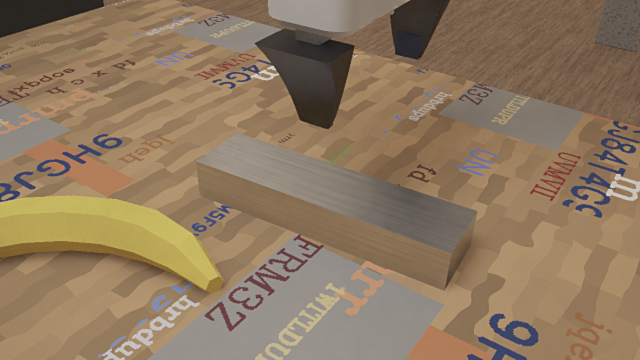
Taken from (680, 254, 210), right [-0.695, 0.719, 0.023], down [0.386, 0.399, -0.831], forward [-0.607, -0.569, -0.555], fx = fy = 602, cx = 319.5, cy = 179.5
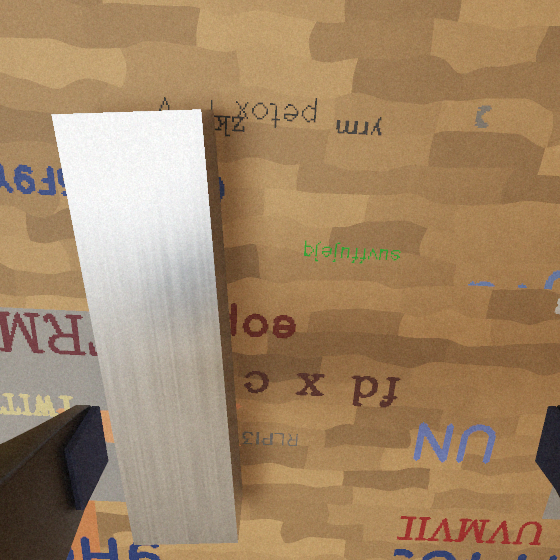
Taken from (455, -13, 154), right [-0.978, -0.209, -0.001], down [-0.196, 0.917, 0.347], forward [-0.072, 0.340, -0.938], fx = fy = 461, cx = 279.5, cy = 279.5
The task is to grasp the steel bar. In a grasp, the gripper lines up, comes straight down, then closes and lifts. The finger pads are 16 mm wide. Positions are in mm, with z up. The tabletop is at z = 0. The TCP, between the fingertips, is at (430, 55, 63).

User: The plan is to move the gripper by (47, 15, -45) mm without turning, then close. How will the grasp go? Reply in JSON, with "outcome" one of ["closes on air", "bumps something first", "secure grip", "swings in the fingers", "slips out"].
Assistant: {"outcome": "secure grip"}

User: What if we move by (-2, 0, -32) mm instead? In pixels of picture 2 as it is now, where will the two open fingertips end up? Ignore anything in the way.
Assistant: (149, 363) and (490, 363)

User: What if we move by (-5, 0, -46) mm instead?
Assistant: (169, 344) and (481, 344)
